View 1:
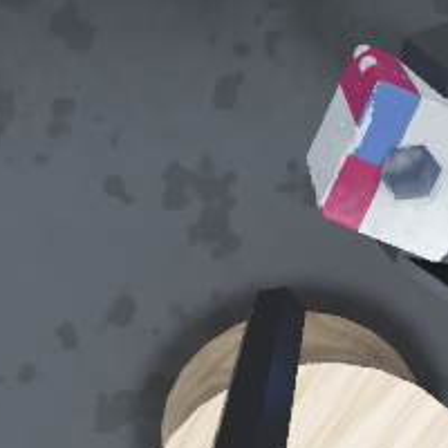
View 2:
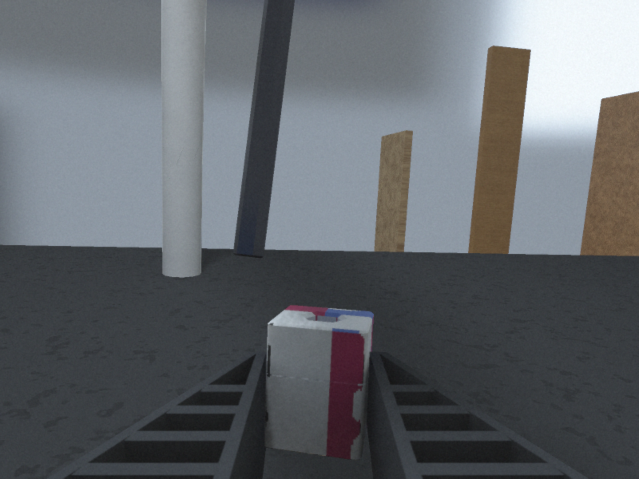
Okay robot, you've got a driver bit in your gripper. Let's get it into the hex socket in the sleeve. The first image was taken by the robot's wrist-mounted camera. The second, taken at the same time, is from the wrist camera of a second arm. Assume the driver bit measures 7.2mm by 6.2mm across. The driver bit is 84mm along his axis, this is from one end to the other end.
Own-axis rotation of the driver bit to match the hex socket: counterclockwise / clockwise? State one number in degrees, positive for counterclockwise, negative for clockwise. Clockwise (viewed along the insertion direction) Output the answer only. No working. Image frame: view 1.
-3.8
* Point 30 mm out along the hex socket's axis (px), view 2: (331, 164)
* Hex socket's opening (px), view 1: (411, 174)
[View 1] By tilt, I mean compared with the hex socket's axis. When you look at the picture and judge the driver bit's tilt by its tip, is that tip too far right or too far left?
The tip is too far right.
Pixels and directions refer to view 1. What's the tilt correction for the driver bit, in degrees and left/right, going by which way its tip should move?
4.3° left
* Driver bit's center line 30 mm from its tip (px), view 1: (257, 402)
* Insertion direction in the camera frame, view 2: [-0.04, 1.00, 0.08]
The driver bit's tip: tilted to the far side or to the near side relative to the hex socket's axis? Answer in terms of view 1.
Far side
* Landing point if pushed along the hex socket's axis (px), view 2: (246, 299)
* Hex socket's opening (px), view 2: (324, 316)
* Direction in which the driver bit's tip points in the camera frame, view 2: [-0.12, 0.99, -0.04]
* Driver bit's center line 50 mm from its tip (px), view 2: (274, 41)
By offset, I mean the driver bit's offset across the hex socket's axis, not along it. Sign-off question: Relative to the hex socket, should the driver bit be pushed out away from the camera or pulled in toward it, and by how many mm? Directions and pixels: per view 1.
In toward the camera, 9.2 mm
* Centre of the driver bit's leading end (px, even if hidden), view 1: (277, 312)
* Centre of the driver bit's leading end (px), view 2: (248, 256)
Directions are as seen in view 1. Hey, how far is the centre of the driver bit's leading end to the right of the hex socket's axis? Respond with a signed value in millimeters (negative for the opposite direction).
-20.0
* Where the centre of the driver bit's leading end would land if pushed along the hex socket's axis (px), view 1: (274, 282)
